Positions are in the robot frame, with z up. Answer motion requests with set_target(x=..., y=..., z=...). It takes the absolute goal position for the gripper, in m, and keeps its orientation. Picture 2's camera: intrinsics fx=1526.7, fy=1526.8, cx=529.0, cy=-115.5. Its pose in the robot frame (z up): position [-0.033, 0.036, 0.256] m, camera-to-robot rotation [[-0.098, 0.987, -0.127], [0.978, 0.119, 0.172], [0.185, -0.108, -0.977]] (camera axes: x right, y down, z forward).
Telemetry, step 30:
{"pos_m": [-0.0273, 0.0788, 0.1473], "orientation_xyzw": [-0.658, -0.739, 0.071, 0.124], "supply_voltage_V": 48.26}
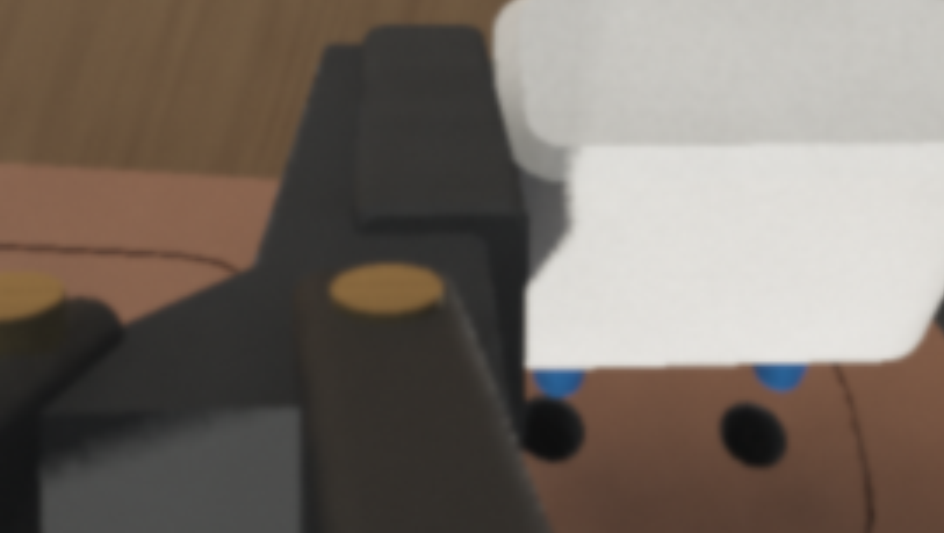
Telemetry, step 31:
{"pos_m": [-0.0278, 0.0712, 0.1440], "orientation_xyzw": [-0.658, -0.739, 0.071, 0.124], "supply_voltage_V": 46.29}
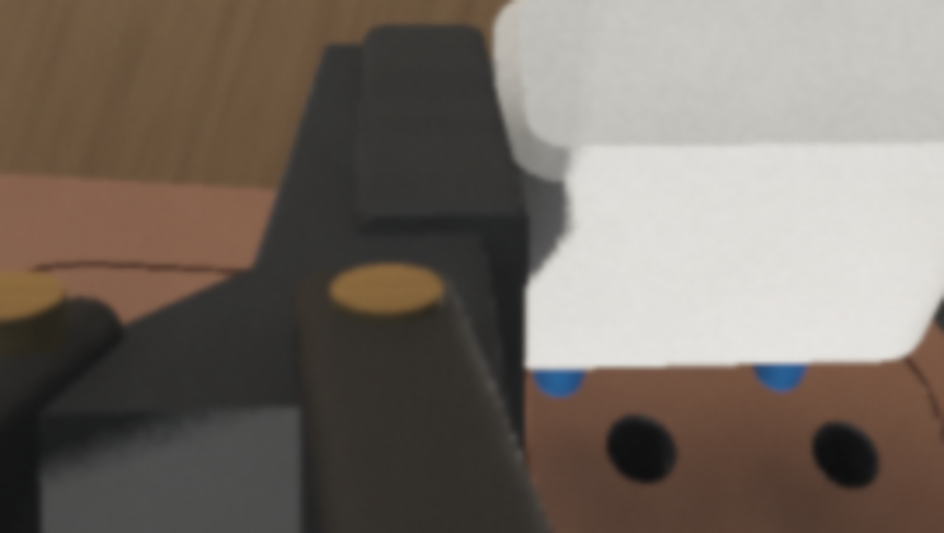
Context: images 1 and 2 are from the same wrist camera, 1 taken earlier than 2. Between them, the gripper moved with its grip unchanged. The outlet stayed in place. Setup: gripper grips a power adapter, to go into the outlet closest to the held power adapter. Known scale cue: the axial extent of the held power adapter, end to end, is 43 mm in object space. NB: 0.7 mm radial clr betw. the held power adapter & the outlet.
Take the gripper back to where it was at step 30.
set_target(x=-0.0273, y=0.0788, z=0.1473)
